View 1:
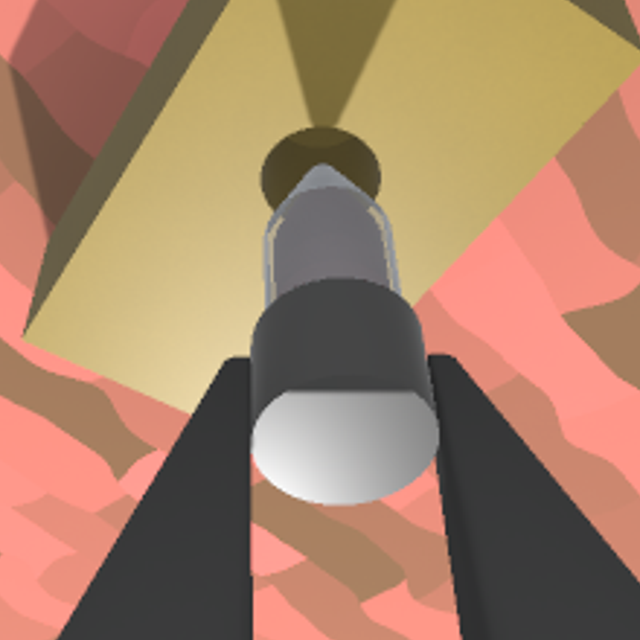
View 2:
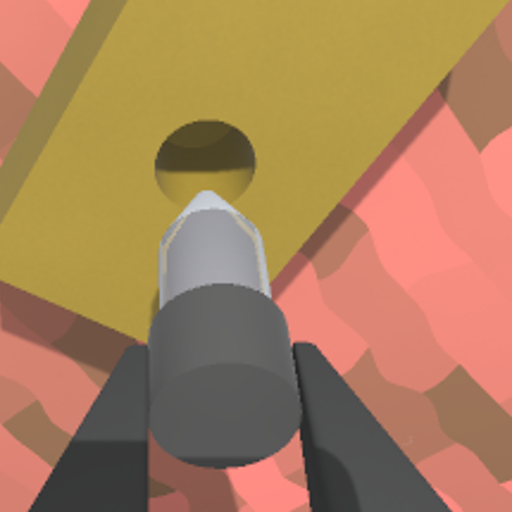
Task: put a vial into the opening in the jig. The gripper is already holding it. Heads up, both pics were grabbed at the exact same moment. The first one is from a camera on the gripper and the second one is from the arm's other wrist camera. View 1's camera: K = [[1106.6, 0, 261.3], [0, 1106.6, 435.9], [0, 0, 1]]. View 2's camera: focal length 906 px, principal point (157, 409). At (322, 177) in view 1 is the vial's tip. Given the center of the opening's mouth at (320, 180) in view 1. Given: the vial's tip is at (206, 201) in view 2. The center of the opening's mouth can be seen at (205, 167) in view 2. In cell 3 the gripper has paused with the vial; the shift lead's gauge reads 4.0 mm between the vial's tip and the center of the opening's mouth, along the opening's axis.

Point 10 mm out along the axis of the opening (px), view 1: (321, 229)
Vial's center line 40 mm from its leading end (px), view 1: (343, 419)
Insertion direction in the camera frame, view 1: [0.03, -0.73, 0.68]
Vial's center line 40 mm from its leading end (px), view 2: (223, 399)
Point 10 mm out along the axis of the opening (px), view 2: (211, 205)
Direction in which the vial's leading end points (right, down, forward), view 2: [-0.01, -0.72, 0.70]
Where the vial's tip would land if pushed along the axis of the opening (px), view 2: (204, 186)
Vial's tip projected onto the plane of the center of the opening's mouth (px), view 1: (322, 158)

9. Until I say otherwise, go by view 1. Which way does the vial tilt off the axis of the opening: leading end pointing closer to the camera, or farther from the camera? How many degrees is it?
Farther, 1°

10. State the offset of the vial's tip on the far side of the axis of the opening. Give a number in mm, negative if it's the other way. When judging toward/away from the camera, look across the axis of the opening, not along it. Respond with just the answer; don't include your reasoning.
-3.0

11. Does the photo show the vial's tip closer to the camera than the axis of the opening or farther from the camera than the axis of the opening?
Closer

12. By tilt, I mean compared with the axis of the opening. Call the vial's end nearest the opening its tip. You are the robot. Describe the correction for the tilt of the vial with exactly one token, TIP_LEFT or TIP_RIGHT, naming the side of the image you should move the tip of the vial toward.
TIP_RIGHT

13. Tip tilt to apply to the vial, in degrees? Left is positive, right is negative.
-2°

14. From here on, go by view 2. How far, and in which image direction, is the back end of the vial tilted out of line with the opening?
2° to the left
